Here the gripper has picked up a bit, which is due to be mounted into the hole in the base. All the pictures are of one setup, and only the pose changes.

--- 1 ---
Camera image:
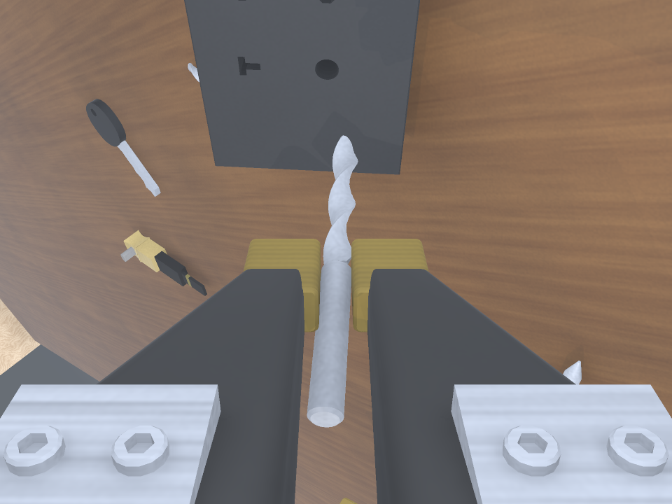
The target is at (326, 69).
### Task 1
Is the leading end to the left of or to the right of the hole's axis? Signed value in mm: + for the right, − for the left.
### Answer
5.3
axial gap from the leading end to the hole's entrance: 27.6 mm

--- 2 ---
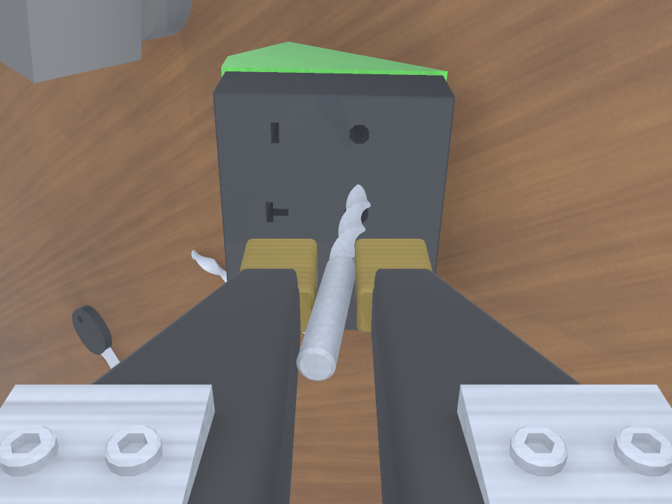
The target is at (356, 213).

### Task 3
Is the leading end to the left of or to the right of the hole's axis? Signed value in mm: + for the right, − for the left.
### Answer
1.1
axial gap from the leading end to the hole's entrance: 8.9 mm

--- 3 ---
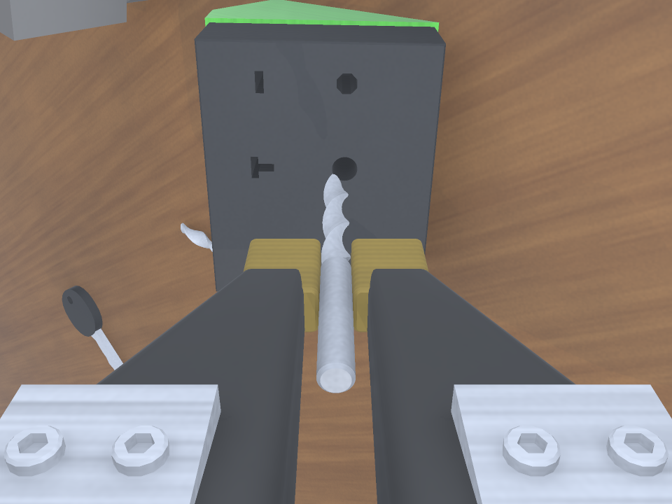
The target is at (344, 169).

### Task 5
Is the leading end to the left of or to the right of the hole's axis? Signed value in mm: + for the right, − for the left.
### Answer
-1.8
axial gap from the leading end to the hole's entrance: 8.8 mm

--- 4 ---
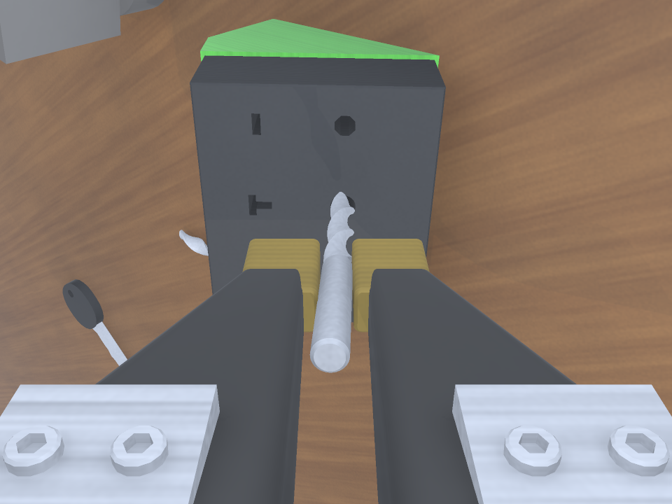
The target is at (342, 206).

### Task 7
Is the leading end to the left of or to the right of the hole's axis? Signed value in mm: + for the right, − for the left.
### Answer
0.1
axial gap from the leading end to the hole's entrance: 4.5 mm

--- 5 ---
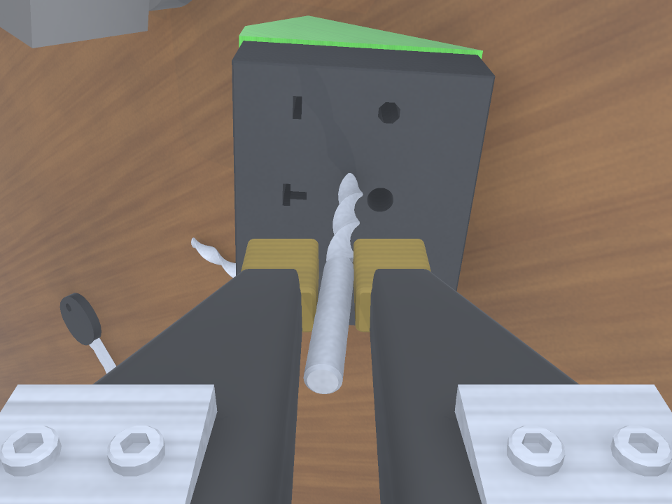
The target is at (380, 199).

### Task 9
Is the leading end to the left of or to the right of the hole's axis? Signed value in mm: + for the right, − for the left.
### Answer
-5.1
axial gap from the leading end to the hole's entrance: 0.6 mm

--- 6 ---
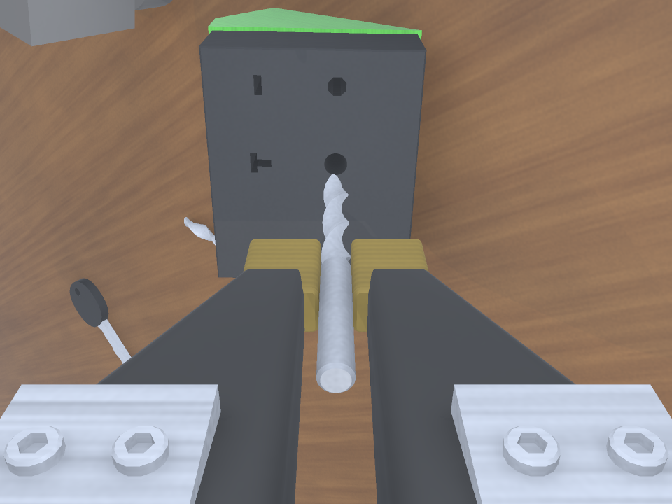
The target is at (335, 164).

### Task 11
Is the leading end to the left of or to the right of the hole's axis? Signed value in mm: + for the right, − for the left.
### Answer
0.1
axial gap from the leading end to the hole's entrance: 21.4 mm

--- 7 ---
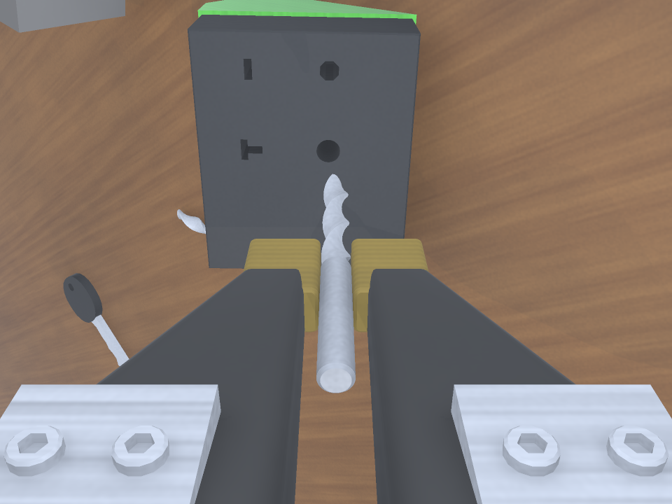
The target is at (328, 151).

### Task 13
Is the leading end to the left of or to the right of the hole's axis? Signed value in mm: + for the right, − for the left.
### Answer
1.7
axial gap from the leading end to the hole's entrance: 19.7 mm

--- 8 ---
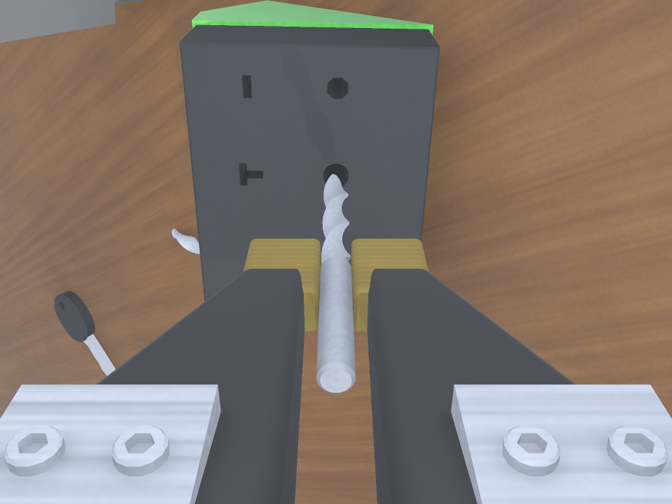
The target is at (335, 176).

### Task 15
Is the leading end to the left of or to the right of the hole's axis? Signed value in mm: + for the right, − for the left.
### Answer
0.0
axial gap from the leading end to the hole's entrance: 4.3 mm
